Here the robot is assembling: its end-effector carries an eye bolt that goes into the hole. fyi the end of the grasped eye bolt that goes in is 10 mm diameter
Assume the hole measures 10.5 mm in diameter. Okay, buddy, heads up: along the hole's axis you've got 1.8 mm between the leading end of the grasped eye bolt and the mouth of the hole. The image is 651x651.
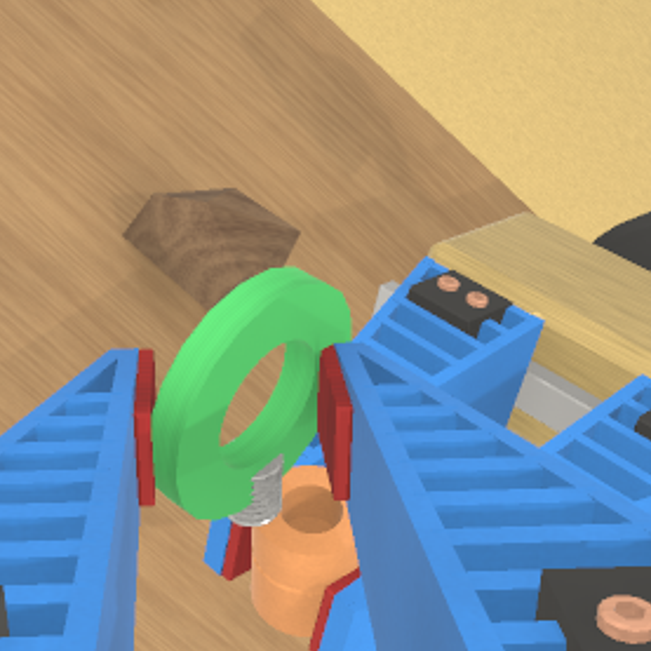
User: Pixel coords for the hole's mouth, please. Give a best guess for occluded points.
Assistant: [311, 509]
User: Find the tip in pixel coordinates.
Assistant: [251, 505]
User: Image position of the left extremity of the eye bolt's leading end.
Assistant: [222, 503]
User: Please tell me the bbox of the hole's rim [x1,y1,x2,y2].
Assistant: [279, 485, 343, 533]
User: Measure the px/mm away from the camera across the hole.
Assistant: 4.6
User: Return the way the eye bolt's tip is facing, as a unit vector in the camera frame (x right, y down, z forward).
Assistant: [0.01, 0.71, 0.70]
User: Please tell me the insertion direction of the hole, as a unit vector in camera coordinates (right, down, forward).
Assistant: [0.01, 0.71, 0.70]
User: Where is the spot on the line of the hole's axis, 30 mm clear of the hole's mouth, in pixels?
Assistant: [322, 376]
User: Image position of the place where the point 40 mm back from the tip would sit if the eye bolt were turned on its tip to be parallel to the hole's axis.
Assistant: [255, 317]
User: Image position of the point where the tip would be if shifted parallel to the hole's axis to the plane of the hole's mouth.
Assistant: [251, 512]
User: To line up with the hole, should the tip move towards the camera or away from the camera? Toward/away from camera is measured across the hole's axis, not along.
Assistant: away
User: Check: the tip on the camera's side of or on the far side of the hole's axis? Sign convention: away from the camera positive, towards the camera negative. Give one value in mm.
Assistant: -1
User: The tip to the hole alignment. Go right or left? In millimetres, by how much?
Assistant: right, 10 mm
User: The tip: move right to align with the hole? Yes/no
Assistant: yes
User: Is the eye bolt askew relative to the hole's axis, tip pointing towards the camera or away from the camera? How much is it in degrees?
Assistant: 0°
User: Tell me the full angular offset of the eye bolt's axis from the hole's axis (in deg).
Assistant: 0°
